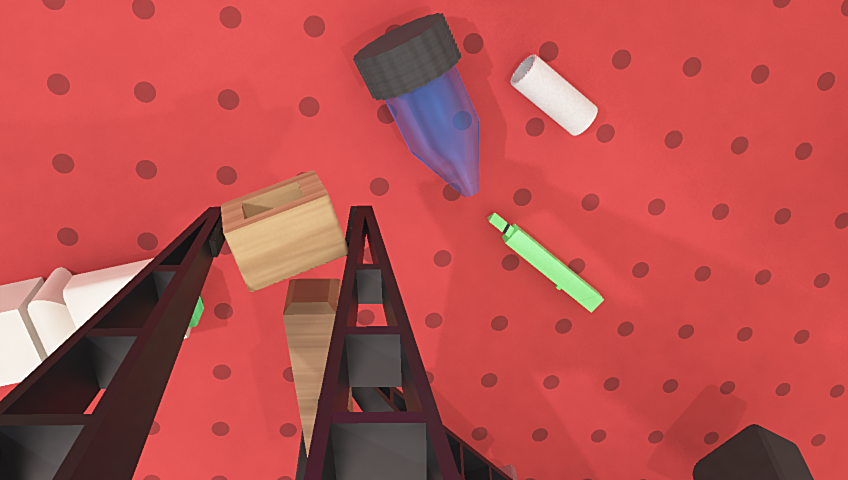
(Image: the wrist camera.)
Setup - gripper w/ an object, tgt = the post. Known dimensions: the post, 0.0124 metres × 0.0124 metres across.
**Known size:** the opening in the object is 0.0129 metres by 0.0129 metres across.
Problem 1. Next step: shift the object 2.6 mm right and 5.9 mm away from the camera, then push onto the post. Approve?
No. Tilt the object's rear end 12.6° right and 17.6° towards the camera, pivoting on its leading end. Twist it 17.8° clockwise, as seen from its rear end. Then make that move, and slide it straight on.
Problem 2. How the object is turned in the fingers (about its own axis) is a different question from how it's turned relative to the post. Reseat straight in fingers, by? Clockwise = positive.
+16.5°
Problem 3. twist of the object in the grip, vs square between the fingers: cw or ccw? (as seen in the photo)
ccw
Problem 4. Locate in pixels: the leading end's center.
[294, 256]
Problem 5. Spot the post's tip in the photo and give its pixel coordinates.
[311, 290]
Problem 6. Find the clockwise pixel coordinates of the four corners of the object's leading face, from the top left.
[243, 257], [333, 223], [351, 254], [249, 293]
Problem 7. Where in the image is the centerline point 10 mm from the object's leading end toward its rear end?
[278, 215]
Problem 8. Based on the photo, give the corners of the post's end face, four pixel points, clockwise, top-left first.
[295, 278], [330, 278], [327, 302], [291, 302]
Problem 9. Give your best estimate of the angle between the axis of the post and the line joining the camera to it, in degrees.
48.6
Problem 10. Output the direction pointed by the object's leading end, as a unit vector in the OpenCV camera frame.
[0.28, 0.88, 0.38]
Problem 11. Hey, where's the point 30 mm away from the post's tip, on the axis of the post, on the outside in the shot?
[297, 185]
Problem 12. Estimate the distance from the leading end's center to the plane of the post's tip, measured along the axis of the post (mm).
15.7
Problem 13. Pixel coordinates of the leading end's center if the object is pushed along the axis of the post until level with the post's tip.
[302, 308]
